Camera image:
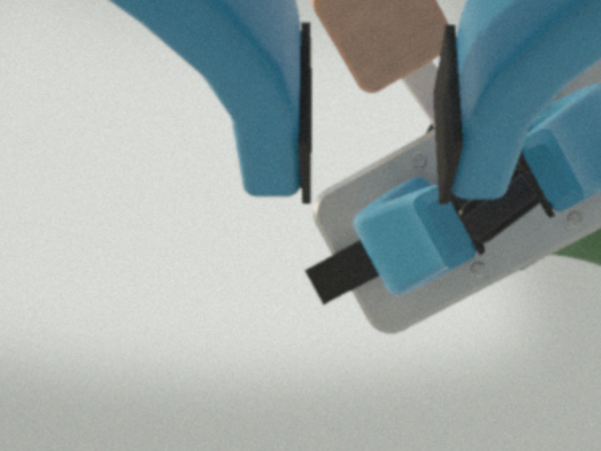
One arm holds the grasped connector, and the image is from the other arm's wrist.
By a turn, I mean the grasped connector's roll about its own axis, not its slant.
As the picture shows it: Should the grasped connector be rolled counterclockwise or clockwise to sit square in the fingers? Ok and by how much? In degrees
Clockwise, 9°
